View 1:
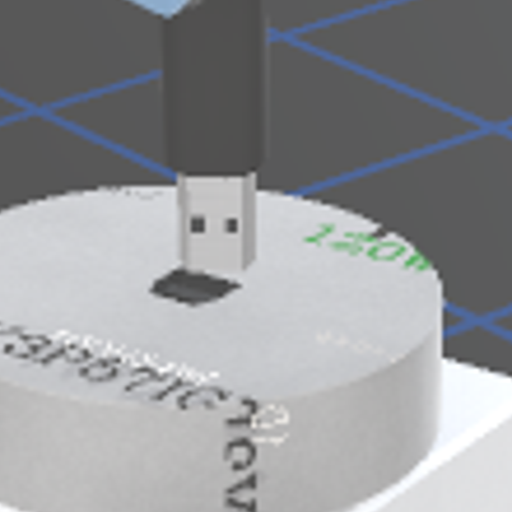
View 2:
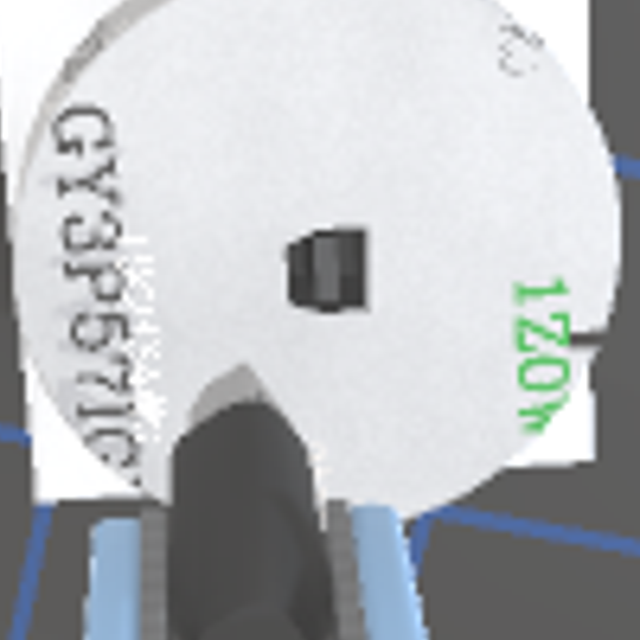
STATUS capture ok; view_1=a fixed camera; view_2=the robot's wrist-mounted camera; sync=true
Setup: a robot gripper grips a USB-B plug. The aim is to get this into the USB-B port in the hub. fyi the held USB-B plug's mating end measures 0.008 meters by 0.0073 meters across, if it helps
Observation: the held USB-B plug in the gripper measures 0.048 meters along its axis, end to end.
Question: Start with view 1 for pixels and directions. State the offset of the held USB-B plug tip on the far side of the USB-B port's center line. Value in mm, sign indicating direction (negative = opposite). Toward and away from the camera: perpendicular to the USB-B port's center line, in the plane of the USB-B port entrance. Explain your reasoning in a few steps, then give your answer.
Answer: View 1: leading end at (217, 258), USB-B port at (191, 287)
View 2: leading end at (237, 412), USB-B port at (327, 271)
Let g be the gap along the axis, d the offset away from view 1's camera, and s the offset to the right in view 1
s ≈ 2.8 mm
In view 1 it looks 3.1 mm out along the axis: 0.91 g + 0.41 d = 3.1
In view 2 it looks -12.5 mm across the axis (right is positive): 0.96 d + 0.29 s = -12.5
Solving: g = 9.7 mm, d = -13.9 mm
Answer: -13.9
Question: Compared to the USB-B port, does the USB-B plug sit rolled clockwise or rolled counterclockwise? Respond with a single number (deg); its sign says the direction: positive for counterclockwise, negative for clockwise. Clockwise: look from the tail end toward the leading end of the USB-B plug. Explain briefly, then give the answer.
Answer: Across its leading end, its midline runs from (179, 257) to (255, 258)
Matched to the USB-B port, that would run from (186, 249) to (248, 267)
So it's rolled about 31° counterclockwise
Answer: 31
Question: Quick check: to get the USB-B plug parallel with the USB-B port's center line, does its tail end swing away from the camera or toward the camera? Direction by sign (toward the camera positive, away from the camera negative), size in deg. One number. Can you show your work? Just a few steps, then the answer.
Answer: Leading end at (217, 258)
20 mm back along its center line: (214, 86)
If it were straight, that would be at (217, 82)
The difference has a component of 3.4 px toward the camera
At about 3.6 px/mm, that's 3.4 / 3.6 = 0.9 mm
Its tail end leans asin(0.9 / 20) = 3° that way, so its leading end points away from the camera
Answer: -3
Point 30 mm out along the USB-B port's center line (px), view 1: (191, 31)
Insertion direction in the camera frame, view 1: [0.01, 0.94, 0.33]
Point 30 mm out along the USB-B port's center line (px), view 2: (368, 375)
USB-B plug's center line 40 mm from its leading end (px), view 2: (250, 604)
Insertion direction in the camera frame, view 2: [0.06, -0.34, 0.94]
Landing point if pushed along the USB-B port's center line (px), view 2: (229, 378)
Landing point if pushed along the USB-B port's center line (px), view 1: (217, 342)
